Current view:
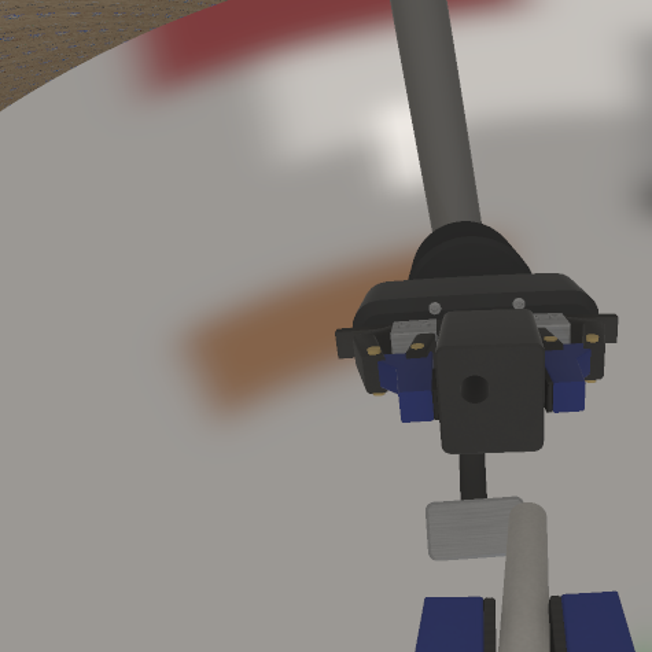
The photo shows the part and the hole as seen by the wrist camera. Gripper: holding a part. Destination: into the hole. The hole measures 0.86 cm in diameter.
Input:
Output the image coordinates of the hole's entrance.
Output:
x=475, y=389

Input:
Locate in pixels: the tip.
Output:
x=527, y=518

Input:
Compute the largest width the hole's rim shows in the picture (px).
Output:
30 px

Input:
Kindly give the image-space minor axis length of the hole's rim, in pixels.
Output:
28 px

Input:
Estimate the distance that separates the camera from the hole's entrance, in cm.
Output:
15.4 cm

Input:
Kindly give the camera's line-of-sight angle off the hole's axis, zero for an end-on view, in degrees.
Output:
24°

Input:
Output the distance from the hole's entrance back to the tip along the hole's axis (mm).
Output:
46.8 mm

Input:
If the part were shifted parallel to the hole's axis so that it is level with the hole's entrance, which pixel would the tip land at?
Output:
x=516, y=420

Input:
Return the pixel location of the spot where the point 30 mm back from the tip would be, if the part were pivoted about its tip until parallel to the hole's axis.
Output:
x=539, y=621

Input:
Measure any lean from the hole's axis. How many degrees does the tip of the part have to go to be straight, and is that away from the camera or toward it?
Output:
3°, toward the camera

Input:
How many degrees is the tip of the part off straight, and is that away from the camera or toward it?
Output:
3°, away from the camera

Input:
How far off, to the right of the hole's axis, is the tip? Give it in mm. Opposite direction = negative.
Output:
11.2

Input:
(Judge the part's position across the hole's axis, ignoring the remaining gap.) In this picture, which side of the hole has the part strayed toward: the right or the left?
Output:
It has strayed toward the right.

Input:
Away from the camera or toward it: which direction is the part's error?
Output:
Away from the camera.

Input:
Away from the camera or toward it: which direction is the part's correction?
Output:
Toward the camera.
